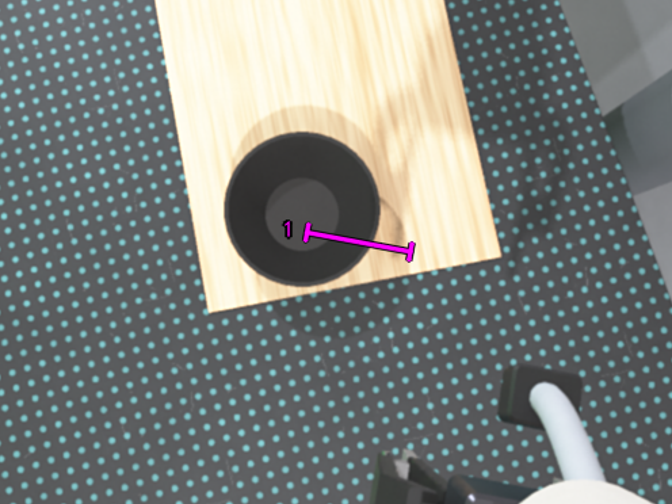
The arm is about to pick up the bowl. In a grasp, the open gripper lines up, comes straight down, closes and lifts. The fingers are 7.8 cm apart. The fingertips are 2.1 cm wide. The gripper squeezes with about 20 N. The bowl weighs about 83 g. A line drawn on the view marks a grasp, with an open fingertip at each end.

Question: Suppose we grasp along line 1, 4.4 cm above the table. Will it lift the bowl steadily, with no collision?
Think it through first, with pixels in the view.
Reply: Open fingertips: [307, 232] and [410, 251]
Way in: clear.
Between the pads: nothing. They close 0.6 cm short of it.
Answer: No.
